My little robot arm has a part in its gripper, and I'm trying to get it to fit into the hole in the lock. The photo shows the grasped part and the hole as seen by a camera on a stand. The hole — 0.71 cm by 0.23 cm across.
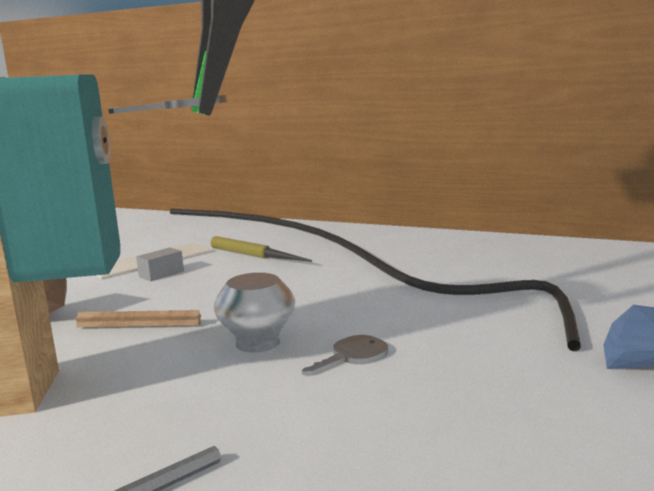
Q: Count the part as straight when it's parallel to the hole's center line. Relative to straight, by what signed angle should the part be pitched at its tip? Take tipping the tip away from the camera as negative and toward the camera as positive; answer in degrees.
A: +6°
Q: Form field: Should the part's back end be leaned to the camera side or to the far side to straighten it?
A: The back end should be leaned 6° to the far side.
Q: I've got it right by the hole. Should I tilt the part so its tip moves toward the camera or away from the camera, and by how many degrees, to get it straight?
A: Tip toward the camera, 6°
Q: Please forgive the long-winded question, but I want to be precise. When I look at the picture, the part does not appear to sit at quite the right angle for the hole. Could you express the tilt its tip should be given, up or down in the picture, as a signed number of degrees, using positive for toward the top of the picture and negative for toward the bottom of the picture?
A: +3°
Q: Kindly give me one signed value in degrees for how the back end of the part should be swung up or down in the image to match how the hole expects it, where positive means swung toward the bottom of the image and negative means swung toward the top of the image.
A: +3°
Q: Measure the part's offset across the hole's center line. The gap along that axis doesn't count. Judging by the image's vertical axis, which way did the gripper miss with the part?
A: Up
